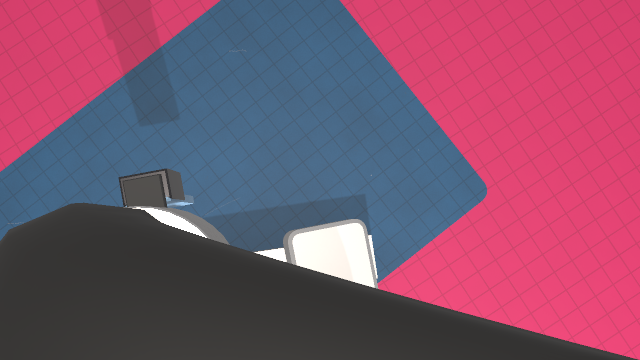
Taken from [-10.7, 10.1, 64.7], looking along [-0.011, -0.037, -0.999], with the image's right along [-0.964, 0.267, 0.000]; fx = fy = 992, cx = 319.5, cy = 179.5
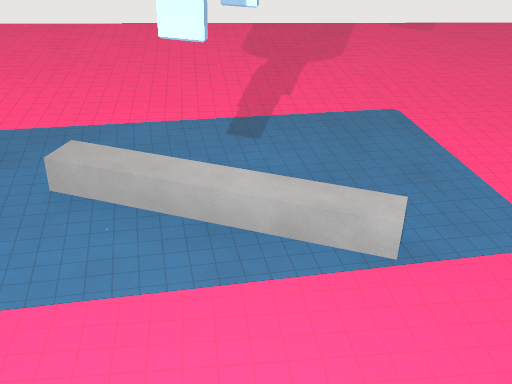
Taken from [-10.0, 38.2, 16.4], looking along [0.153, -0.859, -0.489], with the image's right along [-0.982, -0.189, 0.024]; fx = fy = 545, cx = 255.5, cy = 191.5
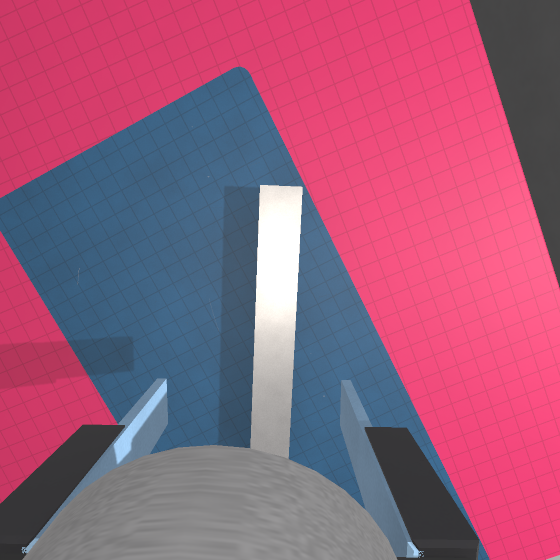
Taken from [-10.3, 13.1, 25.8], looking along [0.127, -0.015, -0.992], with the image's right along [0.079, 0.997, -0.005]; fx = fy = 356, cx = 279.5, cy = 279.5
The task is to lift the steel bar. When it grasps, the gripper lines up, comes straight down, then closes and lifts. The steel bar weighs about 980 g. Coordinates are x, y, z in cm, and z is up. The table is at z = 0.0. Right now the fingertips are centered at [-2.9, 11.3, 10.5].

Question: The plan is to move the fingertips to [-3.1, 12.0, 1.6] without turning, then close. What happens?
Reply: It's held firmly, and lifts cleanly.

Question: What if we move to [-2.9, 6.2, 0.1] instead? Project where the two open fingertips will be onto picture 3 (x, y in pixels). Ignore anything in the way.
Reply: [144, 340] and [249, 341]

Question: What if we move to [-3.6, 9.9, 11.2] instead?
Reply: [129, 395] and [309, 396]

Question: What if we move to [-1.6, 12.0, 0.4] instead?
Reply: [223, 353] and [328, 354]

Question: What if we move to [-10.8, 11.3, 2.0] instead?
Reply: [194, 228] and [312, 228]

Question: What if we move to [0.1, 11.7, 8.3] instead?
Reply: [195, 434] and [344, 435]

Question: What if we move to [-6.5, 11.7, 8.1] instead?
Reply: [182, 310] and [336, 311]

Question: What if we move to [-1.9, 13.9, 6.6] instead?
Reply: [238, 382] and [377, 383]

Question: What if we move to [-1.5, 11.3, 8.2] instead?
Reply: [184, 405] and [334, 406]
